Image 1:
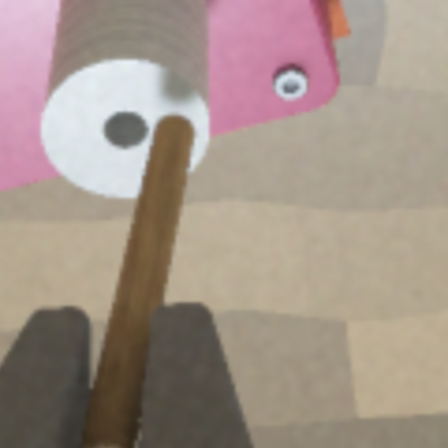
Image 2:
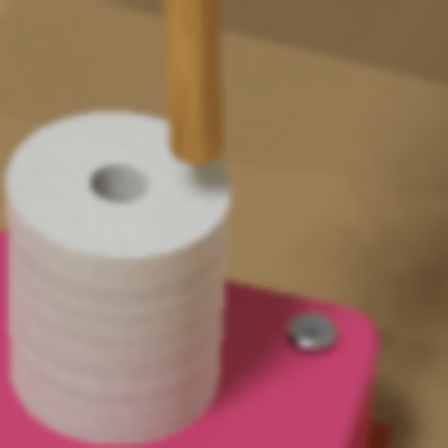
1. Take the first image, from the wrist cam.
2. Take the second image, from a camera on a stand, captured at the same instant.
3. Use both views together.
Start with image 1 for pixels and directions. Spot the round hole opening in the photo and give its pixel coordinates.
(125, 129)
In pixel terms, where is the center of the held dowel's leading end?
(175, 130)
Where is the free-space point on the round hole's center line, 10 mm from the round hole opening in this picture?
(120, 206)
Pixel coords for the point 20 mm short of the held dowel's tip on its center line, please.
(142, 284)
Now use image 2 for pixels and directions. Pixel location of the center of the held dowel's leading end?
(196, 153)
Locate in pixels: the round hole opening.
(119, 183)
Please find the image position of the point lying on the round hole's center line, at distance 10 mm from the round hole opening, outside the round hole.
(121, 70)
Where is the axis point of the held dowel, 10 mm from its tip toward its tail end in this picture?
(193, 26)
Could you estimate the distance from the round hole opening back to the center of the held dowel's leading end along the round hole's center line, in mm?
3.3
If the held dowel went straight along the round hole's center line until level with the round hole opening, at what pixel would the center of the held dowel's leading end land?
(194, 189)
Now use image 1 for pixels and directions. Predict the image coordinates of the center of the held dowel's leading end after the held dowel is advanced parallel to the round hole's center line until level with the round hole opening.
(175, 106)
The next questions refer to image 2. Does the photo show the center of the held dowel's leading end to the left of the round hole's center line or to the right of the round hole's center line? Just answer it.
right
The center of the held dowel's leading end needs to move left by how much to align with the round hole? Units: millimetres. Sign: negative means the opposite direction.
5.7
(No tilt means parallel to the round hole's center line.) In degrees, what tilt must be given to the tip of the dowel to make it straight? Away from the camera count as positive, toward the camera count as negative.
+7°
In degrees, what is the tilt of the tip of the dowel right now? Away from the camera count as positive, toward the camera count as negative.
-7°
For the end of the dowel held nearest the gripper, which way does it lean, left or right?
left
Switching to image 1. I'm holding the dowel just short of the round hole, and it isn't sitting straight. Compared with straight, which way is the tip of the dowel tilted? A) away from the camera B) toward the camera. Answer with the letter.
A
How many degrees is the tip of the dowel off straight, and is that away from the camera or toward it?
4°, away from the camera
